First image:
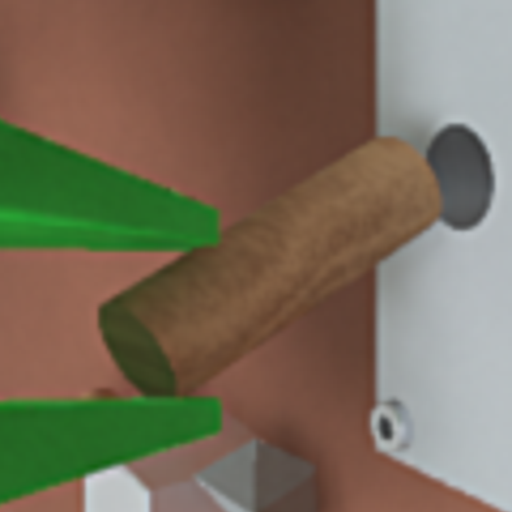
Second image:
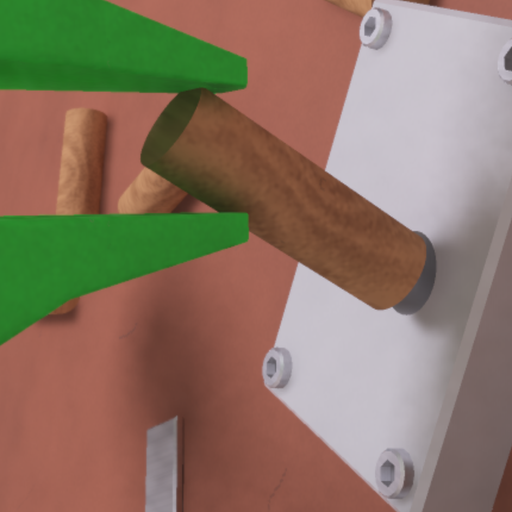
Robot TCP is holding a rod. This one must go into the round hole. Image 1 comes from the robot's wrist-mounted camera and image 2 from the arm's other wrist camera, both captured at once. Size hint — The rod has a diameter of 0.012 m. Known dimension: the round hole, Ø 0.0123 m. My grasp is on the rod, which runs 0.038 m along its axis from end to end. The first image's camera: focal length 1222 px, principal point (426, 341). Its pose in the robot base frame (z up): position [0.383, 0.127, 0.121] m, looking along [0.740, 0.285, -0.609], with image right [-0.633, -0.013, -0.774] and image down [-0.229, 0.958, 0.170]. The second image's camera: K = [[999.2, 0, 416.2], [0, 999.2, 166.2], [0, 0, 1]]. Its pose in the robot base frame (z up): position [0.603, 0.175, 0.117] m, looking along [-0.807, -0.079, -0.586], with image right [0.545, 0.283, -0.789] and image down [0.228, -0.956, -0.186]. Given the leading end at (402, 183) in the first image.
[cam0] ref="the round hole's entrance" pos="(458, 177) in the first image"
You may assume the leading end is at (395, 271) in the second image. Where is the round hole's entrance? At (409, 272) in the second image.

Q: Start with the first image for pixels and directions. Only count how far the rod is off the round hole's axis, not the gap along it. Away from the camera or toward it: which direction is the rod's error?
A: Away from the camera.
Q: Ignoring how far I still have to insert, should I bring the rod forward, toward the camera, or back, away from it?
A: I should bring it forward.
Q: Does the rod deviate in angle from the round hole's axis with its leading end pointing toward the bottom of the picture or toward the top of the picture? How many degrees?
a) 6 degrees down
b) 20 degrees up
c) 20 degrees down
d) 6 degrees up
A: b
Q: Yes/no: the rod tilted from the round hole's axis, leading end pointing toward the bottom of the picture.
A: No
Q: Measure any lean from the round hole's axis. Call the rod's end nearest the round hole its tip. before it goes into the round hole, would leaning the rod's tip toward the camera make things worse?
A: no
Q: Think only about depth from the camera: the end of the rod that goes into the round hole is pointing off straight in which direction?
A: Away from the camera
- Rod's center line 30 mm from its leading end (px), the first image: (202, 313)
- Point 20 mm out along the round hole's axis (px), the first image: (313, 194)
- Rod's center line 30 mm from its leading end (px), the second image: (224, 159)
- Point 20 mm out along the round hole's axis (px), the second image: (291, 254)
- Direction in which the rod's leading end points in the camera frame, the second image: [0.70, 0.52, 0.49]
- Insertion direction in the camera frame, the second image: [0.79, 0.19, 0.59]
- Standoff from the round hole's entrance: 5.3 mm
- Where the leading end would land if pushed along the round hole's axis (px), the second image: (425, 276)
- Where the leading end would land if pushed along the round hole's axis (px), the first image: (437, 179)
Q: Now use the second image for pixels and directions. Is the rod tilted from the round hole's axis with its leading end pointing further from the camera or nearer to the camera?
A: Nearer
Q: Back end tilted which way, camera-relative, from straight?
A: Away from the camera.
